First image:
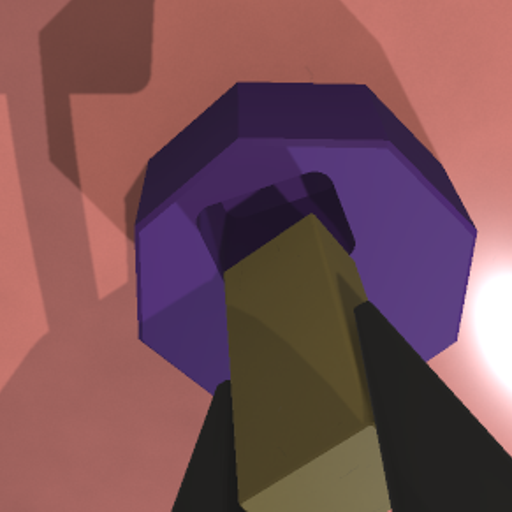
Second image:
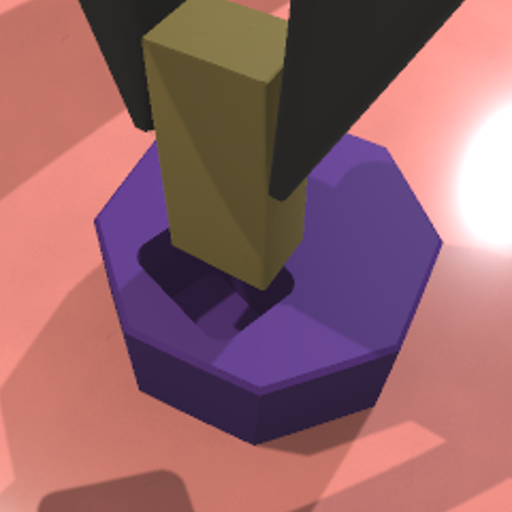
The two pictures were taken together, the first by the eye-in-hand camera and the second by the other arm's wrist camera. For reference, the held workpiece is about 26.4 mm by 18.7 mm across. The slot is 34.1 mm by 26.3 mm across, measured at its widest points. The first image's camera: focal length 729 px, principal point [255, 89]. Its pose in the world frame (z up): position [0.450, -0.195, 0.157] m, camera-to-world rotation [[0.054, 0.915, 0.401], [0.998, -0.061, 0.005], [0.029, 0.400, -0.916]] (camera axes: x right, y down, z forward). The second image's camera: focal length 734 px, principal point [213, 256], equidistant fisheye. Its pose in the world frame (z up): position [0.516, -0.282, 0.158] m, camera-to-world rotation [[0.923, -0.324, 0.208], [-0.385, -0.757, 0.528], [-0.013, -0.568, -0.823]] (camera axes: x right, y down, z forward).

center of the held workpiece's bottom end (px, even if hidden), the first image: [289, 267]
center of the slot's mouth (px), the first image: [276, 233]
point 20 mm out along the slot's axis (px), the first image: [281, 287]
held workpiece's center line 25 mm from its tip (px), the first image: [304, 340]
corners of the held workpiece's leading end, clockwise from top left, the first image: [224, 273], [311, 213], [354, 262], [268, 319]
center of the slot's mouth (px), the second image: [214, 268]
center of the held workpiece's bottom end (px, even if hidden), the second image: [237, 241]
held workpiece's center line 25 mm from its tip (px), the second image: [234, 169]
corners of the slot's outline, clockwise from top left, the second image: [129, 254], [211, 199], [302, 284], [218, 348]
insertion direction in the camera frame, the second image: [0.01, 0.57, 0.82]
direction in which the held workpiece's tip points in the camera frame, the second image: [0.05, 0.60, 0.80]
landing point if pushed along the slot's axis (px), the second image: [237, 251]
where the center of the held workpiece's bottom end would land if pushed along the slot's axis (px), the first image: [288, 257]
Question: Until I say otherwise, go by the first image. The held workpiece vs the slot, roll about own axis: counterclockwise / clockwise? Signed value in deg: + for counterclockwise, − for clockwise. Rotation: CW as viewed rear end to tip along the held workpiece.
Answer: 16
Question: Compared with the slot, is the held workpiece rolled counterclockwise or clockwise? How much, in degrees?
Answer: 16 degrees counterclockwise
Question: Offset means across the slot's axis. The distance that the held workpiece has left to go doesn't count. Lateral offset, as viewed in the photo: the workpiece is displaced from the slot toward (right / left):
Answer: Right
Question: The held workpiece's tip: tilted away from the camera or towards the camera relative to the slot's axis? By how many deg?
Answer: 1 degree away
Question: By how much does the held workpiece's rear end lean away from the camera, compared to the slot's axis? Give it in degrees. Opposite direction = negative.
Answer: -1
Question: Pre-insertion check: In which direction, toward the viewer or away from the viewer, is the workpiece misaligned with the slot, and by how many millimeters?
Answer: Away from the viewer, 7 mm
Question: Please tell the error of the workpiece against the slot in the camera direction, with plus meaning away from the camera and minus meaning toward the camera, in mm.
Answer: +7 mm
